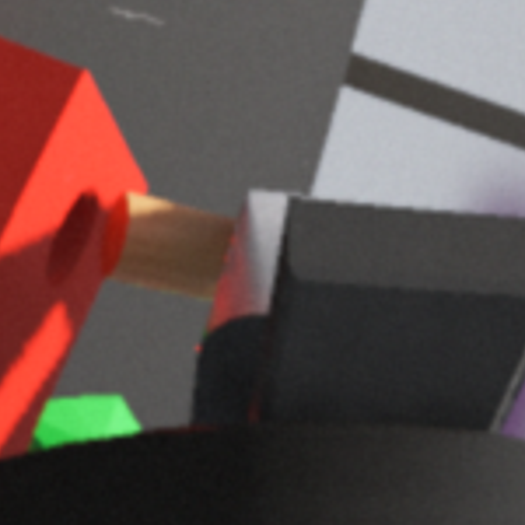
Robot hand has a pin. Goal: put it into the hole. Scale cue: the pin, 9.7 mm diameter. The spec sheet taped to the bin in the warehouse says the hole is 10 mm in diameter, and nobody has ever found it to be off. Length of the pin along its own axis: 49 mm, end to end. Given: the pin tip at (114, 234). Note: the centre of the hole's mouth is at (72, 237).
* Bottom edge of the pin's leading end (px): (103, 278)
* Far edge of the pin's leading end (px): (102, 234)
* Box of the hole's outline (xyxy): [50, 194, 94, 280]
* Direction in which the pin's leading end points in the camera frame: [-0.89, -0.28, -0.37]
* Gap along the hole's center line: 4 mm
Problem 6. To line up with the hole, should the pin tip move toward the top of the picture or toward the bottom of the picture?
Down
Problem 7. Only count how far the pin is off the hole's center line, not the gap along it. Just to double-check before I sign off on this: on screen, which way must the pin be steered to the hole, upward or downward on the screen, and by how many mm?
Downward, 2 mm
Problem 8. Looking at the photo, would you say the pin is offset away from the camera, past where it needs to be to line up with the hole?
Yes
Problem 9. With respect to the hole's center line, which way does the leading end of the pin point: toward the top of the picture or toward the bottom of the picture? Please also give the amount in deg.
10 deg down
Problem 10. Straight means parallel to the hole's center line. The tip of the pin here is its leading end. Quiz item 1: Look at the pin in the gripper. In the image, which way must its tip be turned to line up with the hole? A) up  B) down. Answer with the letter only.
A
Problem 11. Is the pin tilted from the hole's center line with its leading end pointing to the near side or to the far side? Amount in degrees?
30 deg to the near side
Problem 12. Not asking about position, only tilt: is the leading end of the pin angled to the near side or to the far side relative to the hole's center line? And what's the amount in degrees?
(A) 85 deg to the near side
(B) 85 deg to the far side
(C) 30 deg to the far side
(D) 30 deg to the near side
D
